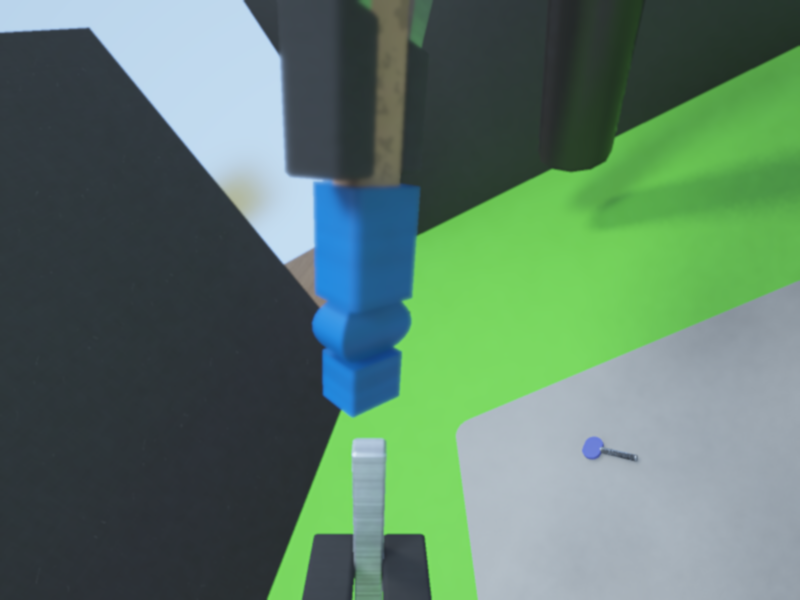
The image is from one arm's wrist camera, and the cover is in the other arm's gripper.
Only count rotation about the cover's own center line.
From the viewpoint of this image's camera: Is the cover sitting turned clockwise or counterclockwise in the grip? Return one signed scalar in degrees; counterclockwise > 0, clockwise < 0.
-27

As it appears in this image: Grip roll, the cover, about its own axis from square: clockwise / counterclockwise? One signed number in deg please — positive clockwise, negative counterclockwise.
27

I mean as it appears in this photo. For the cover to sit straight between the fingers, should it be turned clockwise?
no
